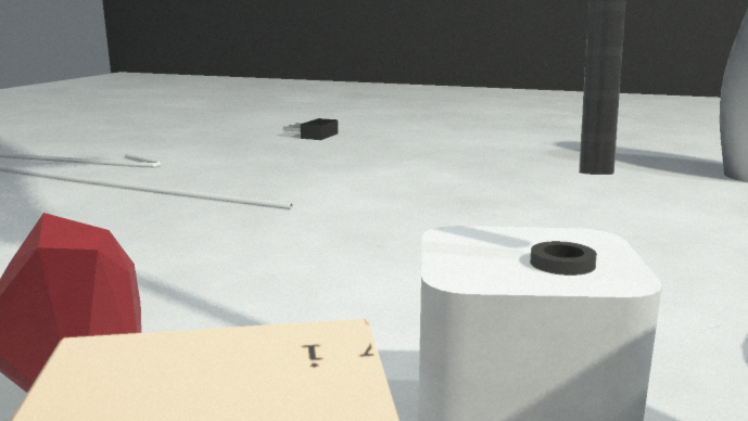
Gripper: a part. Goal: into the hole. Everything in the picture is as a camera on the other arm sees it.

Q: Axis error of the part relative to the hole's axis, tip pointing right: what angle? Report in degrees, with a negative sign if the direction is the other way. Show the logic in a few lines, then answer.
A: Tip at (596, 172)
20 mm back along its center line: (604, 50)
If it were straight, that would be at (608, 50)
The difference has a component of 4.4 px left
At about 6.35 px/mm, that's 4.4 / 6.35 = 0.7 mm
Its rear end leans asin(0.7 / 20) = 2° that way, so its tip points right
Answer: +2
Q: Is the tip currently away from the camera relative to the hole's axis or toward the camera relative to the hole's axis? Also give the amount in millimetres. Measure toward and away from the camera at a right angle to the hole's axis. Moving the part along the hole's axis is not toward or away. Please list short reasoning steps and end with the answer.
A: Tip at (596, 172), hole at (563, 251)
Gap along the axis ≈ 12.9 mm
Pushed straight in, it lands at (589, 245)
Its miss has a component of 8.4 px away from the camera
Scale that way ≈ 1.8 px/mm
Offset = 8.4 / 1.8 = 4.7 mm
Answer: 4.7 mm away
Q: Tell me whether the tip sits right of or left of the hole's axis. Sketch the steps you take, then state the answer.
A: Tip at (596, 172), hole at (563, 251)
Gap along the axis ≈ 12.9 mm
Pushed straight in, it lands at (589, 245)
Its miss has a component of 24.7 px right
Scale that way ≈ 5.93 px/mm
Offset = 24.7 / 5.93 = 4.2 mm
Answer: Right
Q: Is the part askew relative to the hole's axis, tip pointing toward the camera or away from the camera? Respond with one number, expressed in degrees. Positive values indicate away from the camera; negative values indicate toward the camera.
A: -6
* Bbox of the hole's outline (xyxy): [543, 244, 584, 257]
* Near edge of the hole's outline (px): (562, 257)
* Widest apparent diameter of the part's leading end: 35 px
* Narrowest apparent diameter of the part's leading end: 4 px
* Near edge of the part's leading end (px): (596, 174)
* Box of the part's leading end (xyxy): [578, 171, 613, 174]
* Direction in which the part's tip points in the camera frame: [-0.01, 0.98, 0.21]
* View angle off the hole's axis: 72°
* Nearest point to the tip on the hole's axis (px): (570, 177)
